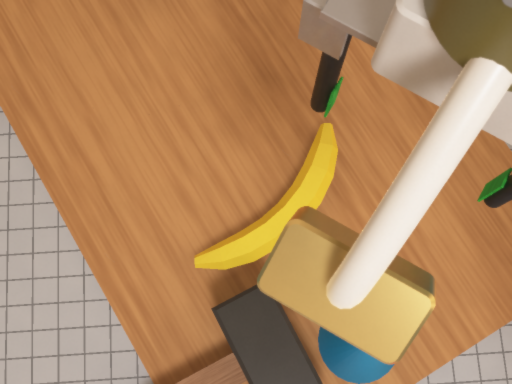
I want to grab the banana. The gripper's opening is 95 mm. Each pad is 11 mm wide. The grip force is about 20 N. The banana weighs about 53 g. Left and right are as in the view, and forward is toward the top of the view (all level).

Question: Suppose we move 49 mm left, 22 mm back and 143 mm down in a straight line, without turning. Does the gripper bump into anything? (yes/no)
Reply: no
